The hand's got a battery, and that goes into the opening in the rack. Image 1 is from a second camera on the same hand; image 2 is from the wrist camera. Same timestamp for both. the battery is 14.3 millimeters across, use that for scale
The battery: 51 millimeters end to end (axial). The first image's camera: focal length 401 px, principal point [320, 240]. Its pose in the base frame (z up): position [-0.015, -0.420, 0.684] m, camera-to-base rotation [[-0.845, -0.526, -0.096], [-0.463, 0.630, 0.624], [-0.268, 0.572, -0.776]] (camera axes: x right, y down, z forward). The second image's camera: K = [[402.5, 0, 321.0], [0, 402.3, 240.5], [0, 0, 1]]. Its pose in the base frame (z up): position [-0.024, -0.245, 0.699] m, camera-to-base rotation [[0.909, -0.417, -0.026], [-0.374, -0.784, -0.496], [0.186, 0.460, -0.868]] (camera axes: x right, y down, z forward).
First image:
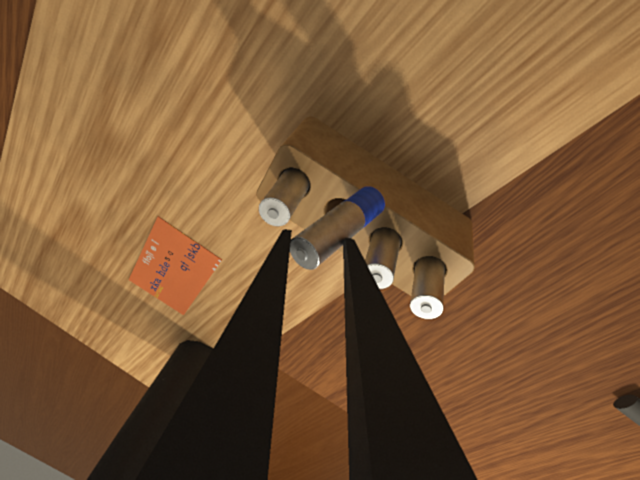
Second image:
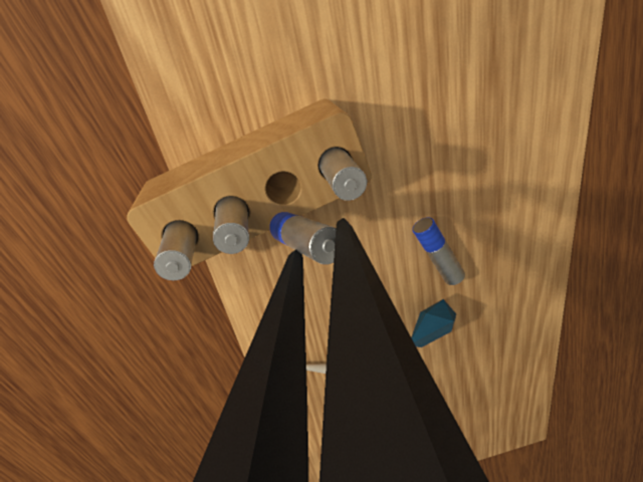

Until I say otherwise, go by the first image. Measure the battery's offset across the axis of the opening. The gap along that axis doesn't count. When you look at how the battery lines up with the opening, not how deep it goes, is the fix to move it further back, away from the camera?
Yes
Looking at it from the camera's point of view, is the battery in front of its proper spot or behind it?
front
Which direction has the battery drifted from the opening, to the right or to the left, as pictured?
It has drifted to the right.
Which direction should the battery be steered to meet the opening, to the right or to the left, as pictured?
It should be steered to the left.
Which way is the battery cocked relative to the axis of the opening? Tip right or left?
right
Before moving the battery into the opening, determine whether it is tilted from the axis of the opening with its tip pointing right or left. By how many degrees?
right, 20°
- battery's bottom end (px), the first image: [371, 200]
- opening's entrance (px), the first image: [340, 213]
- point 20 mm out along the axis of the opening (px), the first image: [330, 236]
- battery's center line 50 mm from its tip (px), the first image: [303, 253]
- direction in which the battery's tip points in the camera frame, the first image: [0.59, -0.46, 0.66]
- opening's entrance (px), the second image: [283, 188]
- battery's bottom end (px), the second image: [283, 226]
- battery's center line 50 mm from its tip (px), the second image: [328, 245]
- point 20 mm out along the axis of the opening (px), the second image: [288, 205]
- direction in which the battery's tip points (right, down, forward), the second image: [-0.41, -0.17, 0.90]
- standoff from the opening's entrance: 2.4 mm
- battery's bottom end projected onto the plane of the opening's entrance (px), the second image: [283, 224]
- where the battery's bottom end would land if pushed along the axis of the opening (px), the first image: [372, 197]
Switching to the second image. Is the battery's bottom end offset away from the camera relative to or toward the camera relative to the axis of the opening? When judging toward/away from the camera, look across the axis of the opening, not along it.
away
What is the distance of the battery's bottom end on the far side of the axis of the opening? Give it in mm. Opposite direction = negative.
17.6
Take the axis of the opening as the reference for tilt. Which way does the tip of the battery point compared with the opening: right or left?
Left
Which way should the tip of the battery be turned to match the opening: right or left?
Right
